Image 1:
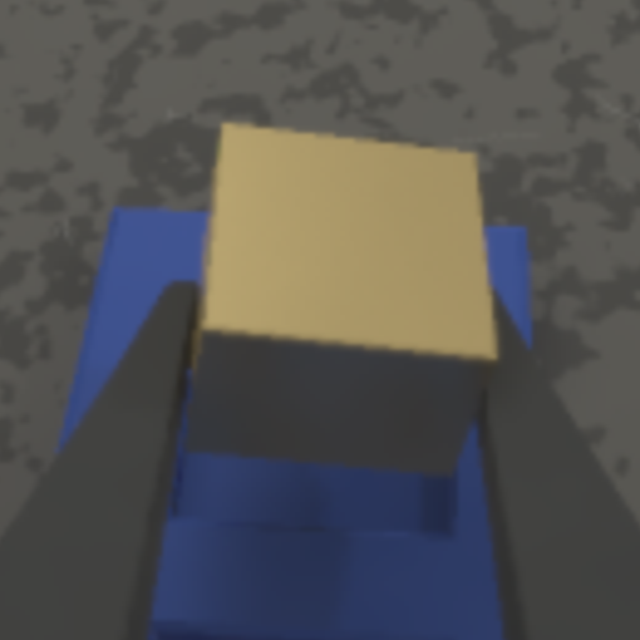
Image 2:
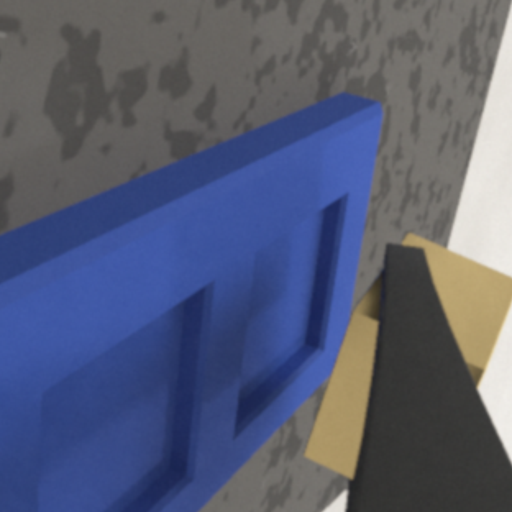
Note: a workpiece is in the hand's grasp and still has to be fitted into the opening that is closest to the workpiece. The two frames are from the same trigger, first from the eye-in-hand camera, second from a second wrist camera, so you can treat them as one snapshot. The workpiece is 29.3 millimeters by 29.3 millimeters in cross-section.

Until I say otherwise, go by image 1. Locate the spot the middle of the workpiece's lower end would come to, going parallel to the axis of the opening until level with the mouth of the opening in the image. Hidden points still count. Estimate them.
[321, 413]

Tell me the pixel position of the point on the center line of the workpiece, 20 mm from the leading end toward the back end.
[349, 240]

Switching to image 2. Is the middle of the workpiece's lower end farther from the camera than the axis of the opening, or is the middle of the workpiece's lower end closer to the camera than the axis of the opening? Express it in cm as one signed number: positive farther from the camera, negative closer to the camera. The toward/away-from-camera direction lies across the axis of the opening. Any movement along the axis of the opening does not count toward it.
-0.1

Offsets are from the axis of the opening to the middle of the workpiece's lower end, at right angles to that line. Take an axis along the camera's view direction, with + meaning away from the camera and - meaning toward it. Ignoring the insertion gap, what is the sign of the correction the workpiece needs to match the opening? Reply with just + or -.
+

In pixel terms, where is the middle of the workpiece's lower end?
[357, 339]

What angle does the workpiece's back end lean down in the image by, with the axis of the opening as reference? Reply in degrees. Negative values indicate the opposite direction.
5.0

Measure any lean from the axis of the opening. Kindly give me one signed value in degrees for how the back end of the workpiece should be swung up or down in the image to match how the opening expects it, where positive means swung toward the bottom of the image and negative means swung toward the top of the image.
-5.0°

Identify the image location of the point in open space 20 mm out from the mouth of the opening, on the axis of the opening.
[400, 346]

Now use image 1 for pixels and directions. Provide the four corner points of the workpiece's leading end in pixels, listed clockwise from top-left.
[203, 247], [437, 273], [451, 477], [183, 452]

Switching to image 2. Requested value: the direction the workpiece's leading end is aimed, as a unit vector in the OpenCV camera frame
[-0.91, -0.39, 0.14]

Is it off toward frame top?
No

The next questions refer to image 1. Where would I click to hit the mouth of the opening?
[319, 400]

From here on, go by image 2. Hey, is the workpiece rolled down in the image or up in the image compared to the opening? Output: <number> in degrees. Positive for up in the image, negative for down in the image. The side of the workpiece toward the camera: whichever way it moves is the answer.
-3.3

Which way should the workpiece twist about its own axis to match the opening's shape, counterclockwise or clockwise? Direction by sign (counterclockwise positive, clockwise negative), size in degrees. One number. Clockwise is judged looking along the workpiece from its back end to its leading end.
-3.3

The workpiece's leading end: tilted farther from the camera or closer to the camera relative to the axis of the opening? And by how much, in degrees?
Closer, 9.8°

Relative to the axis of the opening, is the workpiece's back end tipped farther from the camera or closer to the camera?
Farther

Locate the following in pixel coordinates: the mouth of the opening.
[294, 309]

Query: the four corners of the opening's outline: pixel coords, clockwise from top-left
[257, 256], [346, 197], [322, 350], [236, 433]

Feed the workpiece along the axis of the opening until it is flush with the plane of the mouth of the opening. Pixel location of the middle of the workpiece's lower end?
[289, 315]

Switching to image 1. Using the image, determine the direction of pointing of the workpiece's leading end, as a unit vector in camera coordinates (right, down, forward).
[-0.17, 0.74, 0.66]

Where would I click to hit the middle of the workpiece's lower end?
[320, 355]

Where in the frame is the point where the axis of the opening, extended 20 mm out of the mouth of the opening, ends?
[316, 308]

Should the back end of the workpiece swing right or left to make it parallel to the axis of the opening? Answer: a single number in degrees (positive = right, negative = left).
-9.8

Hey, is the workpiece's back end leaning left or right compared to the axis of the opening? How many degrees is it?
Right, 9.8°

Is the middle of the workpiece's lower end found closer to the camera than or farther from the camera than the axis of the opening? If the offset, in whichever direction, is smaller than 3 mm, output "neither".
neither
